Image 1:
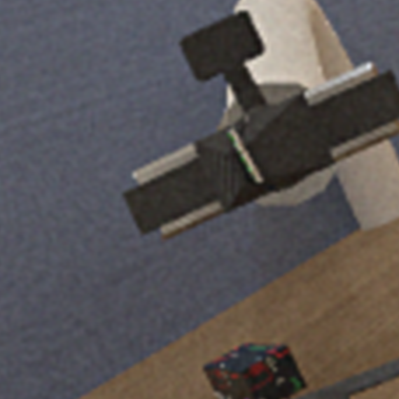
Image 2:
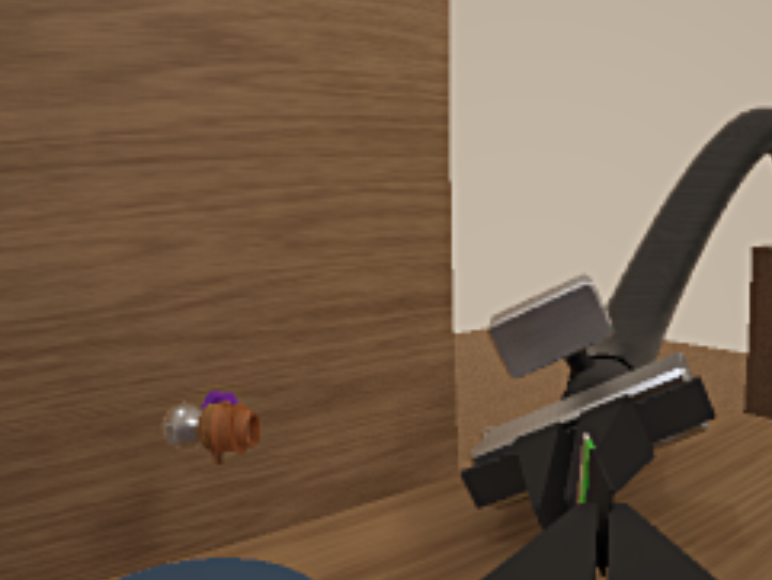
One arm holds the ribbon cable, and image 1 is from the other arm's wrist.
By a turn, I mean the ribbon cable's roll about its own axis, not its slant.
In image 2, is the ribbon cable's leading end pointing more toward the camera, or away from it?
Away
